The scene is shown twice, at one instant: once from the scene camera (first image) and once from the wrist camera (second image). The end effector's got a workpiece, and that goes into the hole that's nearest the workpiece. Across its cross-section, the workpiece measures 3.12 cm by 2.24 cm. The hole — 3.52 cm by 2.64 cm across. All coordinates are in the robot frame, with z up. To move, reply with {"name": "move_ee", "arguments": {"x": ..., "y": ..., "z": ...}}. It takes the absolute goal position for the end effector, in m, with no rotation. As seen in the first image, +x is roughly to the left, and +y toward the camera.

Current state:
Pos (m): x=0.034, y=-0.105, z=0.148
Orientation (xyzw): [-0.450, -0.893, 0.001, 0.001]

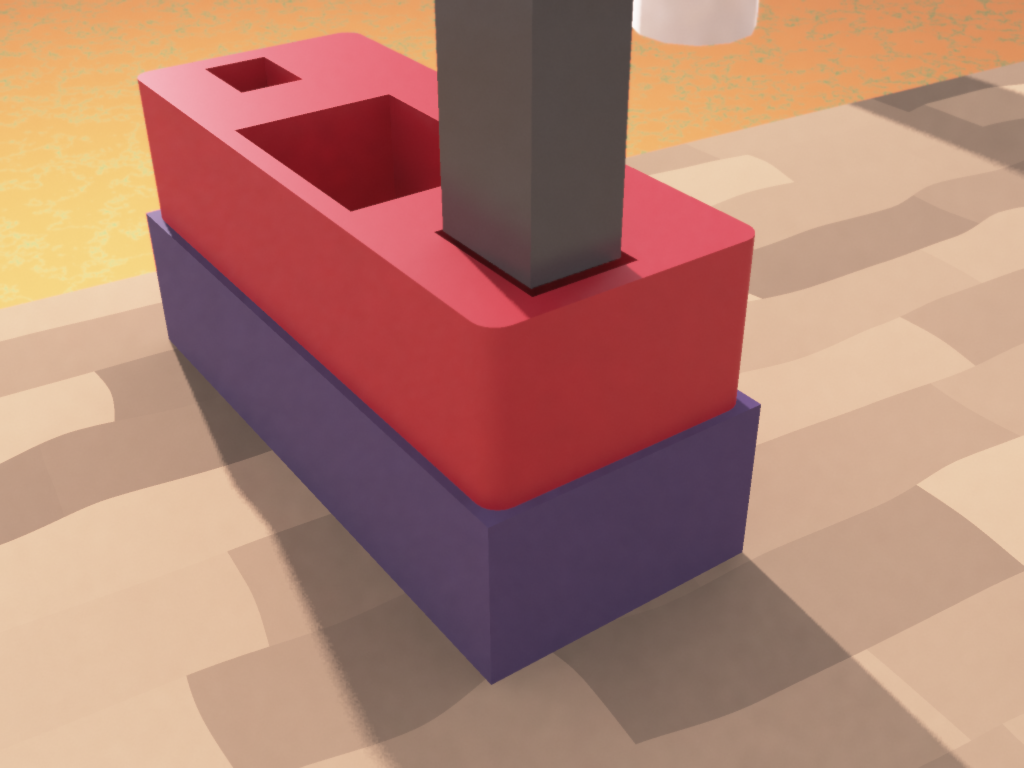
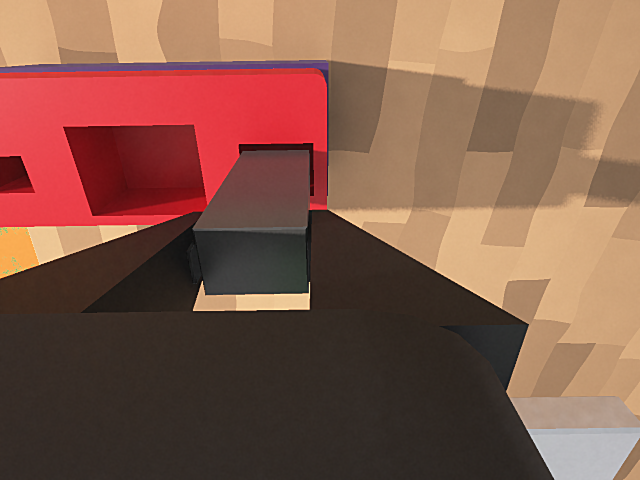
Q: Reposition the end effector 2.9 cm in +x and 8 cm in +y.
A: {"name": "move_ee", "arguments": {"x": 0.063, "y": -0.025, "z": 0.148}}
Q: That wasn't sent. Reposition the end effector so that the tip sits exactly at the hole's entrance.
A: {"name": "move_ee", "arguments": {"x": 0.033, "y": -0.106, "z": 0.148}}
